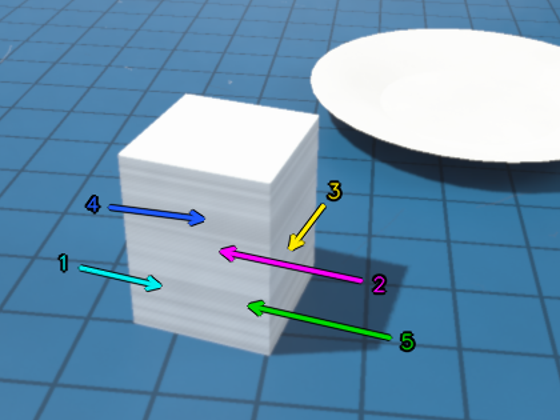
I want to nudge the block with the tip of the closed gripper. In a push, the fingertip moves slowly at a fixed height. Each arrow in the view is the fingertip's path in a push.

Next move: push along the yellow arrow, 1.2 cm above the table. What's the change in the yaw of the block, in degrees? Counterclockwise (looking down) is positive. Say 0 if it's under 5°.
-18
